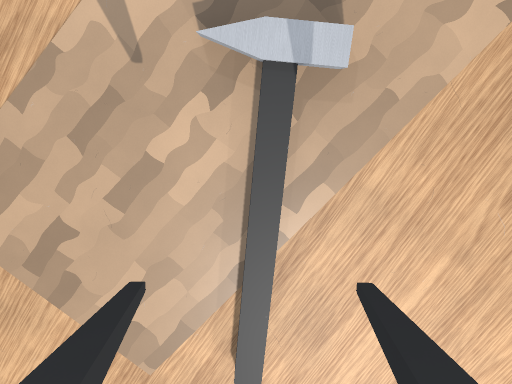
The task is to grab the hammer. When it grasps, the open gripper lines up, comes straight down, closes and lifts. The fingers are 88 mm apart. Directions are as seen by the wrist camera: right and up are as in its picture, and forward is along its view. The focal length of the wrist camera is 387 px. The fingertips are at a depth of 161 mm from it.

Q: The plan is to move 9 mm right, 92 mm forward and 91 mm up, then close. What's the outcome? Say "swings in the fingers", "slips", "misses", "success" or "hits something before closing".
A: success
